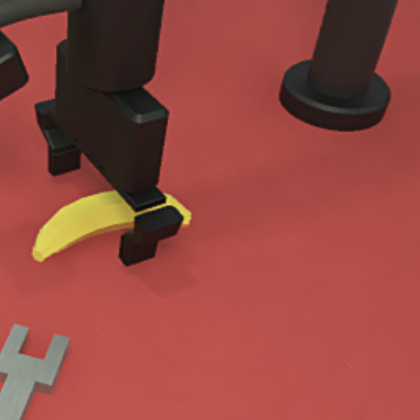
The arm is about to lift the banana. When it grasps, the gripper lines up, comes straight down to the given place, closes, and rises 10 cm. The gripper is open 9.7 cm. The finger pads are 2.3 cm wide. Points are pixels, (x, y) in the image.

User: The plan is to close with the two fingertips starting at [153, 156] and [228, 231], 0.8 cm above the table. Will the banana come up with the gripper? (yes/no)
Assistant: no
